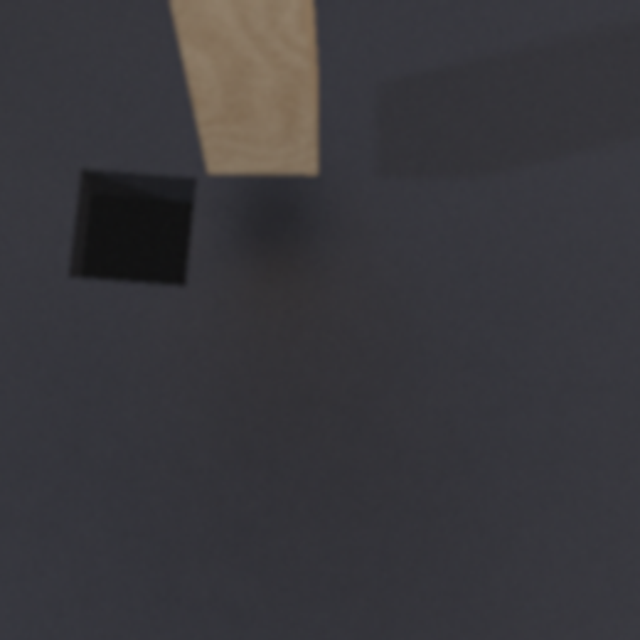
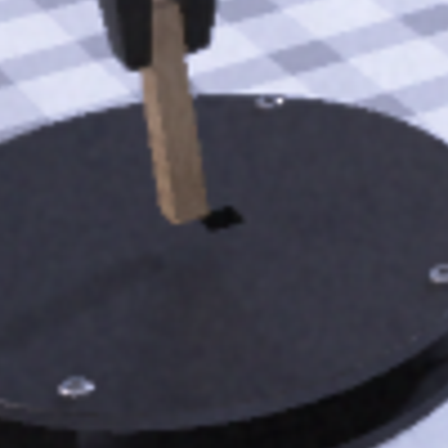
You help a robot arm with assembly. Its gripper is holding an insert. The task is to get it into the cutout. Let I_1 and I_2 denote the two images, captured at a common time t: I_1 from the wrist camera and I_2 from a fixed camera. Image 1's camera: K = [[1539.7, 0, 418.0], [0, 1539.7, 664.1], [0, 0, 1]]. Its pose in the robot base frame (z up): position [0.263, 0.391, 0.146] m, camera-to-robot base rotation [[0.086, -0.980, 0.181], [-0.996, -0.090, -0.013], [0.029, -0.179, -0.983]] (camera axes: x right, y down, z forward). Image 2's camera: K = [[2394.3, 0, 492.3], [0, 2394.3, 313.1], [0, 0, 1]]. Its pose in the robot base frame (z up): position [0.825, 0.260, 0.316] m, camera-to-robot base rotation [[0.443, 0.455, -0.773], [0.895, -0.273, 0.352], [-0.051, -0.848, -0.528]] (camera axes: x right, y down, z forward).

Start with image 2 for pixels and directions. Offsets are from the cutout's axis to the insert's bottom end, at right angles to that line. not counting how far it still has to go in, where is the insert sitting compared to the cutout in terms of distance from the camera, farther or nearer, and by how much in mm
nearer, 9 mm
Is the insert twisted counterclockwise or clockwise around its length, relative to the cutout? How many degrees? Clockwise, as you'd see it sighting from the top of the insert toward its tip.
Counterclockwise, 5°
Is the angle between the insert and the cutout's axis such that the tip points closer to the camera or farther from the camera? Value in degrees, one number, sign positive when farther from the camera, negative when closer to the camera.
-1
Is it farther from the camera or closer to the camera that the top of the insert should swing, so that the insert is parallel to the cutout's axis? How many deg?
Closer, 1°
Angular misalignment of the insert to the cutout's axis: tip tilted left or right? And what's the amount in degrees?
Right, 1°
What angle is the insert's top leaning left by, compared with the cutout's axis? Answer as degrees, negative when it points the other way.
1
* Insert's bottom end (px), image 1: [263, 123]
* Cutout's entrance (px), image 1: [133, 227]
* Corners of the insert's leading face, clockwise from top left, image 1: [209, 72], [317, 73], [317, 174], [208, 173]
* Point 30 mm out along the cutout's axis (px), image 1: [63, 18]
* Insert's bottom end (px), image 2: [184, 213]
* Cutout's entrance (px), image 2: [221, 218]
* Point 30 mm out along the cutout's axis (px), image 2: [207, 111]
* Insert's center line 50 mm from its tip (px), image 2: [157, 25]
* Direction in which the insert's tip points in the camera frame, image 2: [0.06, 0.86, 0.51]
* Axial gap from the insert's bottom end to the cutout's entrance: 8 mm
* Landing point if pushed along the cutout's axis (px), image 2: [188, 240]
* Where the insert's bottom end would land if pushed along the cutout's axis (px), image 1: [269, 171]
